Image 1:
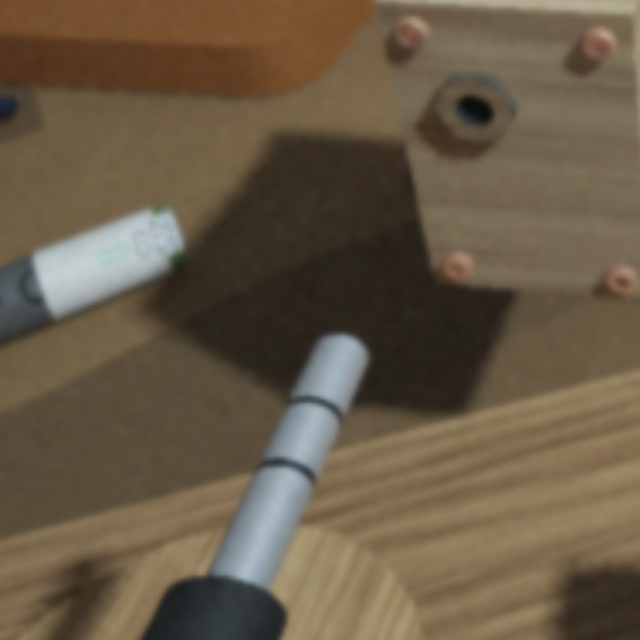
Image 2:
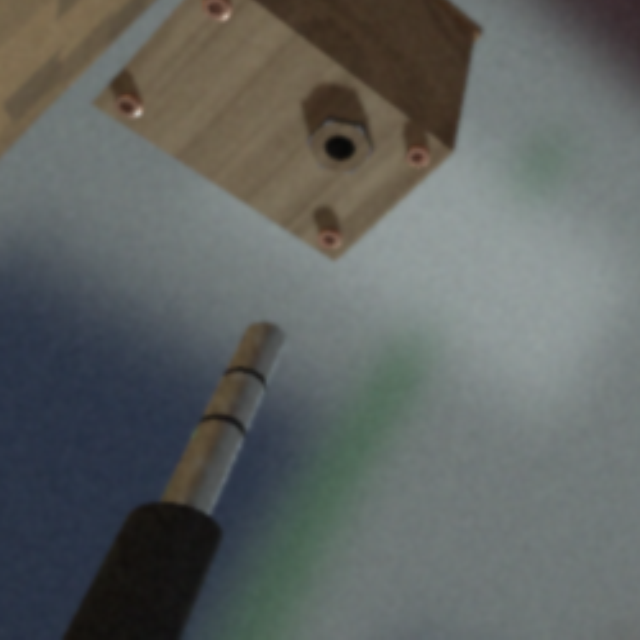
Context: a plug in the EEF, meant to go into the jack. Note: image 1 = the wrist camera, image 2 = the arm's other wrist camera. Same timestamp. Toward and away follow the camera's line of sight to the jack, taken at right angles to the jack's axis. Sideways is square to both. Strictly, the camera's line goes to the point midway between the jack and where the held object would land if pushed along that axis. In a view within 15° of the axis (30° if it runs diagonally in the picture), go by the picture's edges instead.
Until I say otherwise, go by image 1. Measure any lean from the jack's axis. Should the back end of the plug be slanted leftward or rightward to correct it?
It should be slanted leftward.

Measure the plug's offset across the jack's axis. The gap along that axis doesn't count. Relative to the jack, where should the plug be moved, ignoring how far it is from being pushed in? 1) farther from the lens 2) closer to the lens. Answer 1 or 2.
1

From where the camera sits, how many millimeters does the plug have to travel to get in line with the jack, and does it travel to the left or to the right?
0.9 mm, to the left

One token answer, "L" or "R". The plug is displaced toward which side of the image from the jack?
R
